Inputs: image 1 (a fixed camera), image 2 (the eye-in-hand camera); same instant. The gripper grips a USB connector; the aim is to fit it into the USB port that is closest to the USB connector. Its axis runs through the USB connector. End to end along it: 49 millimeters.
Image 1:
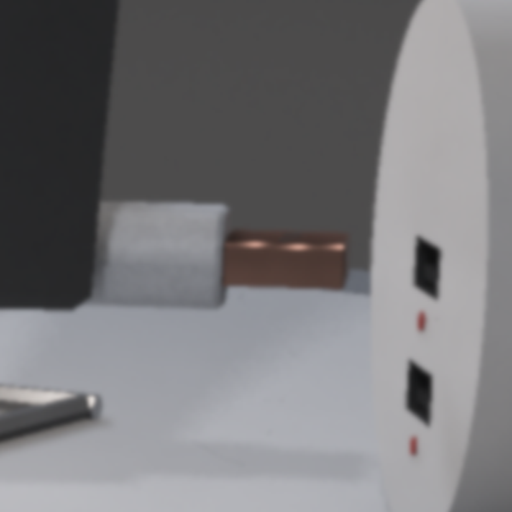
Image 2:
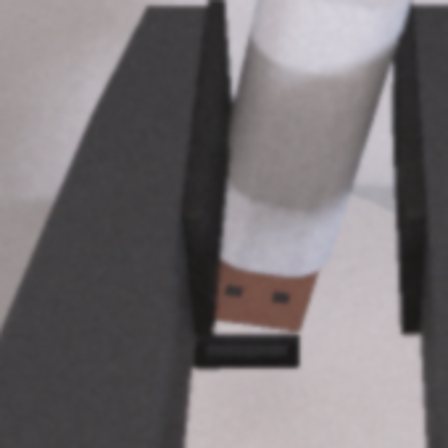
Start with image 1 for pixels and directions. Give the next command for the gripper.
Swing the USB connector's tail end 12 deg to the near side, pivoting on its tip. Move the USB connector 0.6 mm to the near side. Then guide it straight in.
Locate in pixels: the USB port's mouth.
(427, 267)
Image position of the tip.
(347, 261)
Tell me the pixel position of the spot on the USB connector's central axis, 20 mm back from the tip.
(145, 255)
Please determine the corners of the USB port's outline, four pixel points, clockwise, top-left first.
(416, 234), (441, 248), (438, 302), (412, 285)
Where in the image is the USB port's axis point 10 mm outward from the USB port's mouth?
(325, 265)
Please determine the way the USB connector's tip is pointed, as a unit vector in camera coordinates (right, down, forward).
[0.96, 0.05, -0.26]
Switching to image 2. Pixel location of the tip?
(249, 311)
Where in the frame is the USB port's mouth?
(246, 351)
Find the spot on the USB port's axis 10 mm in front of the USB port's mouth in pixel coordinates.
(242, 295)
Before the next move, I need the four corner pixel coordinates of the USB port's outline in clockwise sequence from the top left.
(194, 333), (301, 333), (300, 369), (191, 369)
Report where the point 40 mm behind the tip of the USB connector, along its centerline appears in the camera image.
(321, 45)
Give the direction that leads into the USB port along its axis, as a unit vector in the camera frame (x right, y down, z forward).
[0.00, 0.77, 0.64]
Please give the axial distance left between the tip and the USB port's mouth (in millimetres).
7.7 mm
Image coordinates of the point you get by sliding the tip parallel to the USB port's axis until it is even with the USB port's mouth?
(252, 354)
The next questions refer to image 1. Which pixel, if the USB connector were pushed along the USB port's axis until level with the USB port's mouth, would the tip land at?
(425, 262)
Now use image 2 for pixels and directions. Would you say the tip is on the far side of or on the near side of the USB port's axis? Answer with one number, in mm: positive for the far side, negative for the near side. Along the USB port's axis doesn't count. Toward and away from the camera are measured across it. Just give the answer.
-0.5
